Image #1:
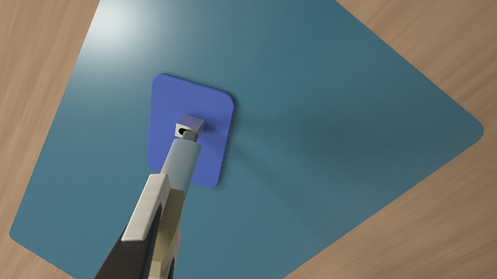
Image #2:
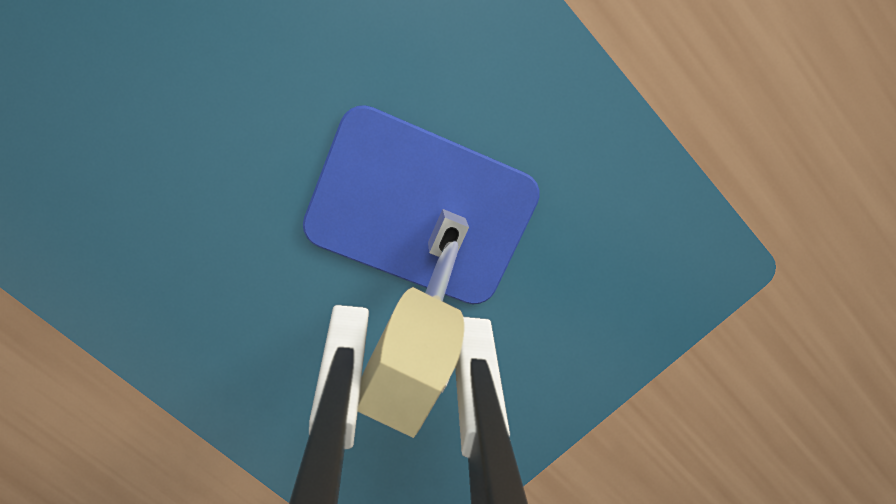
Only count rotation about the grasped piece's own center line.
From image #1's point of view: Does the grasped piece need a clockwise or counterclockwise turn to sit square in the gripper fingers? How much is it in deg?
17 degrees counterclockwise
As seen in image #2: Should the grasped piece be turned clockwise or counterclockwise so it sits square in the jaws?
counterclockwise
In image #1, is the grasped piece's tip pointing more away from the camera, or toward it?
away
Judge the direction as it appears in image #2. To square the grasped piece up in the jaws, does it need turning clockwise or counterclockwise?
counterclockwise
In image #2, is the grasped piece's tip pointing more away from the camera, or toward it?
away
